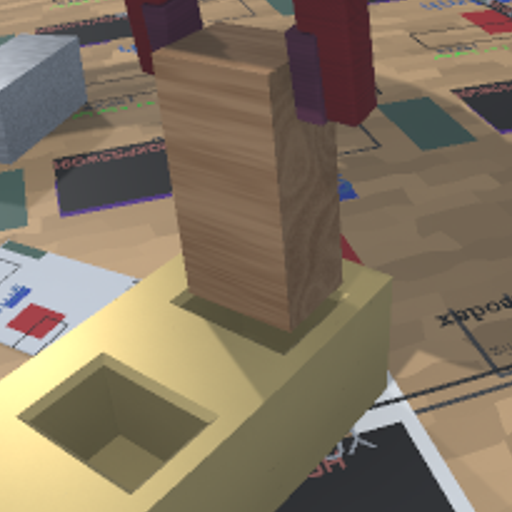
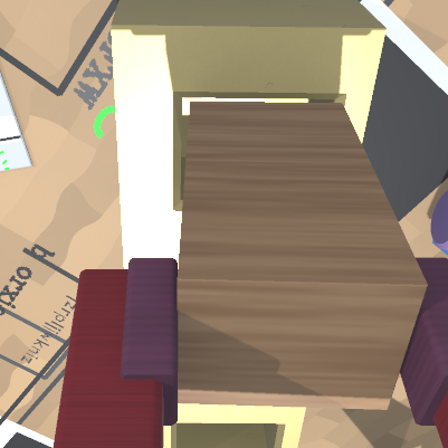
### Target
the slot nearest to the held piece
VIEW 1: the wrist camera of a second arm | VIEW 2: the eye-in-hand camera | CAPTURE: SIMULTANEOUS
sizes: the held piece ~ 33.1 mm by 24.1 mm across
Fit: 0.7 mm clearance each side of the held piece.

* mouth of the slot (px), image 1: (258, 298)
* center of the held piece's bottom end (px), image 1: (265, 288)
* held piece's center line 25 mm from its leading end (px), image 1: (257, 207)
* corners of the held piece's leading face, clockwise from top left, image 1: (189, 293), (244, 249), (342, 283), (290, 333)
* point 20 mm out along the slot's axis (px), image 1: (254, 236)
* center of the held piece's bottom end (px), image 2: (261, 154)
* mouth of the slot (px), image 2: (254, 155)
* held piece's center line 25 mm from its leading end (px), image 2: (269, 206)
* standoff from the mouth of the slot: 2.9 mm
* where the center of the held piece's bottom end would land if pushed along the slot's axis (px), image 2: (259, 149)
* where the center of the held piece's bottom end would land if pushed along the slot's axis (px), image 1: (266, 297)
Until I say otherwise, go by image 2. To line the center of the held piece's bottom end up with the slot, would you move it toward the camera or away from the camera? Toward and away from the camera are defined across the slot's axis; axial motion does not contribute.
away
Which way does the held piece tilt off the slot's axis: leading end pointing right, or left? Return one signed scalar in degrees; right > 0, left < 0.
+2.4
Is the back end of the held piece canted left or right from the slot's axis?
left
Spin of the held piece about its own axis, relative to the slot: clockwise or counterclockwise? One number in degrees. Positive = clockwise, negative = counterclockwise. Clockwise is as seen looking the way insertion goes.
-0.6
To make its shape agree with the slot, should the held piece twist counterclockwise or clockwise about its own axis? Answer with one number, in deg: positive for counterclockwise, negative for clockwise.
-0.6
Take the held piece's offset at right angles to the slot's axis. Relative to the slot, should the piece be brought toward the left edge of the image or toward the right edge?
It should be brought toward the left edge.
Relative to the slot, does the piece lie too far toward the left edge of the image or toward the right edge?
It lies too far toward the right edge.
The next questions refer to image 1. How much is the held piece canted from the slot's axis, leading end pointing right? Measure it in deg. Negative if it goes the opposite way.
+2.0
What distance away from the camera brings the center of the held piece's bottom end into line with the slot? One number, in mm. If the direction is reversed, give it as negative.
-0.6
